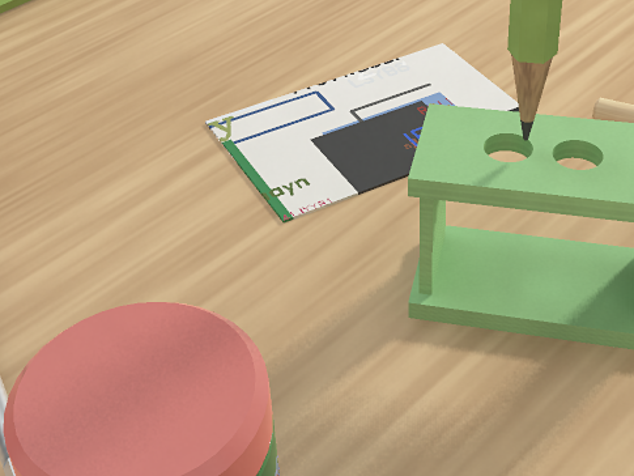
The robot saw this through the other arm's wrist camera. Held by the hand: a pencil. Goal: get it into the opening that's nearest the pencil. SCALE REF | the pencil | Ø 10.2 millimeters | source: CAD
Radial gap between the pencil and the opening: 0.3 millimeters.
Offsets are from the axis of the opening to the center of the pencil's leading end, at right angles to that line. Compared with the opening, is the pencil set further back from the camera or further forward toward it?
Further forward
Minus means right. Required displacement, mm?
4 mm
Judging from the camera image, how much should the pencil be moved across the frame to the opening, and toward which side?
4 mm toward the left
